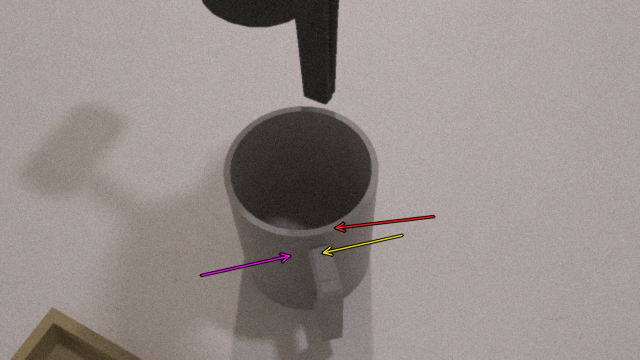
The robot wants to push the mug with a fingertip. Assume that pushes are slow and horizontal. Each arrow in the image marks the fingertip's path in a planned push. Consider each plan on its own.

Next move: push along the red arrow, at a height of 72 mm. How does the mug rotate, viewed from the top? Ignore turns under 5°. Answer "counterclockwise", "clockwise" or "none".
clockwise

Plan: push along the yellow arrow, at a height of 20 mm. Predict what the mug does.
It slides, and turns clockwise by about 20° (seen from above).
